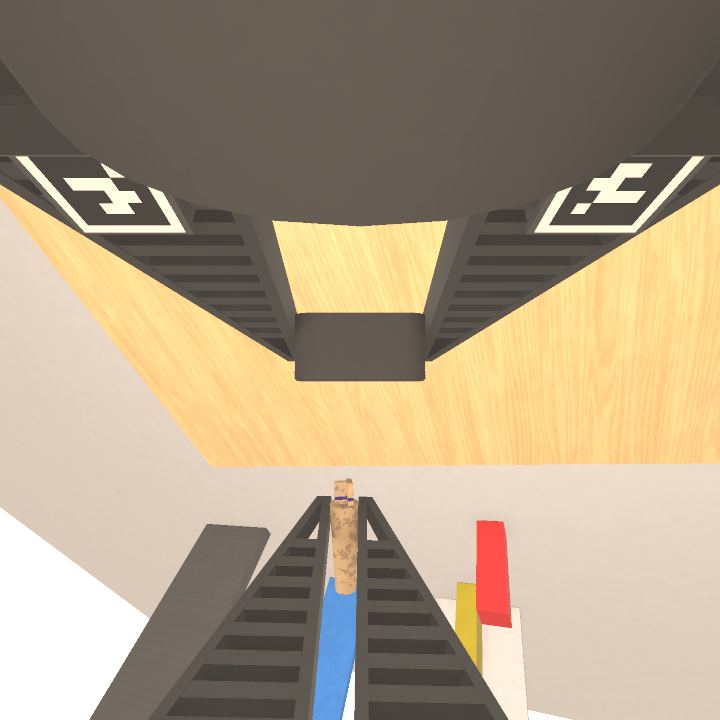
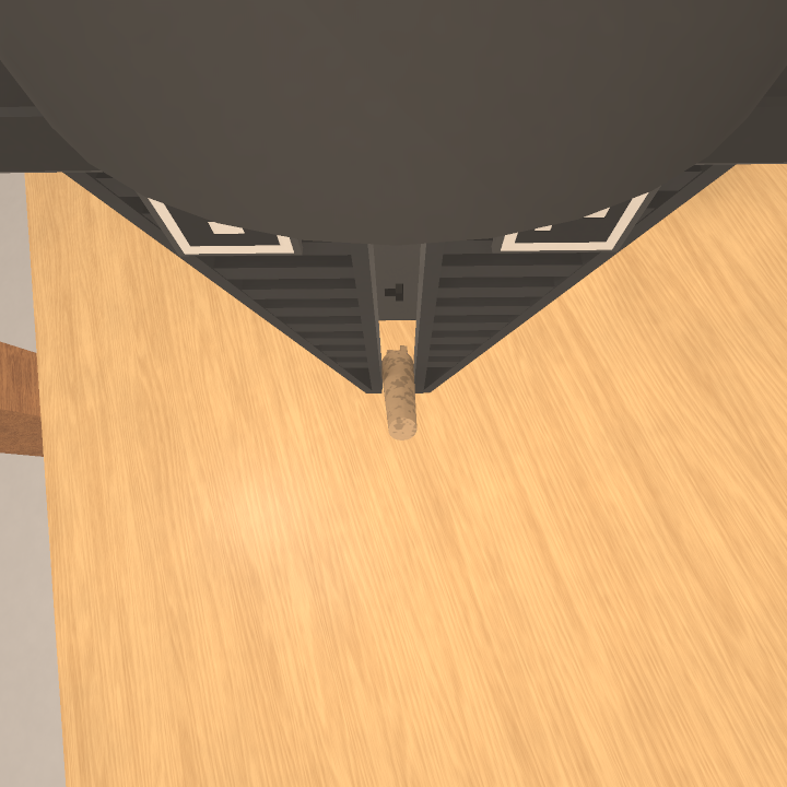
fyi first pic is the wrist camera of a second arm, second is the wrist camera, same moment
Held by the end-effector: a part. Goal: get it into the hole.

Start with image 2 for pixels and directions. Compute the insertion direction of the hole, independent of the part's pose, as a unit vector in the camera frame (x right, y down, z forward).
[-0.02, -0.60, 0.80]
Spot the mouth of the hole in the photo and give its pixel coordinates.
[393, 292]
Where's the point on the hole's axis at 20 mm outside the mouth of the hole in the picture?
[395, 321]
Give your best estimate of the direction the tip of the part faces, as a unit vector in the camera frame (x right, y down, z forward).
[-0.04, -0.60, 0.80]
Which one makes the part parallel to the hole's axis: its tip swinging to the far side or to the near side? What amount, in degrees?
0°
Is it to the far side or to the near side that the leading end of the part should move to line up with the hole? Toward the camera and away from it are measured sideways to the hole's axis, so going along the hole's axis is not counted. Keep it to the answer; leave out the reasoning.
Near side
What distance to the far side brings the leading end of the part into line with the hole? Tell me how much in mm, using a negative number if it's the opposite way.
-4.4
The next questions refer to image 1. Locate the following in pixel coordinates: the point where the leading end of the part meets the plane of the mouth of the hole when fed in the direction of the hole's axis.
[343, 378]
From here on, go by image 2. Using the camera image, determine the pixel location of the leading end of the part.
[396, 353]
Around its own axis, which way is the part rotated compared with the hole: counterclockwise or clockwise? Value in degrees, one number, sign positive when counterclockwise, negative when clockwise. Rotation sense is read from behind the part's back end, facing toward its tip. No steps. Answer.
-7
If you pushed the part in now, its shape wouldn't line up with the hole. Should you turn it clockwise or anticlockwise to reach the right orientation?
Turn it anticlockwise.
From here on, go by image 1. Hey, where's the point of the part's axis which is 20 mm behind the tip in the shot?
[345, 551]
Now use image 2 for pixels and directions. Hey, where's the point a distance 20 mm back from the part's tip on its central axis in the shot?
[400, 398]
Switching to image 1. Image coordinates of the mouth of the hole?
[342, 378]
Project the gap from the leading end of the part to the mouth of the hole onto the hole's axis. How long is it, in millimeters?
29.6 mm
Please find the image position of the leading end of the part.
[343, 481]
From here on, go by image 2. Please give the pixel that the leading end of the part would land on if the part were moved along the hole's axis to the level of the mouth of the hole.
[394, 305]
